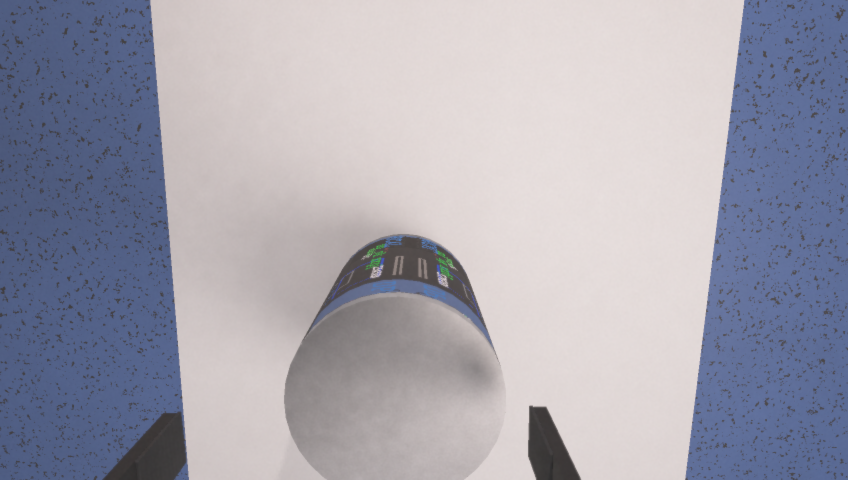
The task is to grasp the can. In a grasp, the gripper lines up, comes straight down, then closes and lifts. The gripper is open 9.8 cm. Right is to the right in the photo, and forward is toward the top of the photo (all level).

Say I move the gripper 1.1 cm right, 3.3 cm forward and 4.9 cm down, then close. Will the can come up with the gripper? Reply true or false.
false
